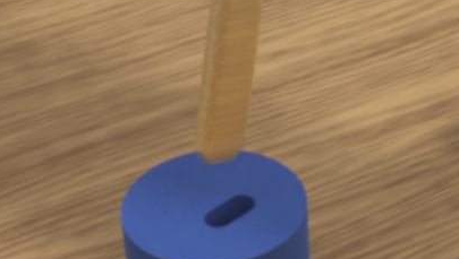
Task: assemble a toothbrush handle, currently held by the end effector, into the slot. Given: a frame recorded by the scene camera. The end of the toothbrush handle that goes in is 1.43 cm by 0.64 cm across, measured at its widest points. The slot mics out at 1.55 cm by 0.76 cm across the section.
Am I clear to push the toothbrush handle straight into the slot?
Not yet. Swing the toothbrush handle's tail end 10° left and 11° closer to the camera, pivoting on its leading end. Twist it 8° counterclockwise, as seen from its tail end. Move the toothbrush handle 2.1 mm right and 2.5 mm farther from the camera. Then slide it straight in.
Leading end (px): [217, 159]
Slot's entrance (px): [229, 211]
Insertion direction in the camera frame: [0.00, 0.84, 0.54]
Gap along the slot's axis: 19.0 mm
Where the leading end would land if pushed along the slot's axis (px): [222, 217]
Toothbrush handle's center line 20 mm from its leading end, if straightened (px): [212, 94]
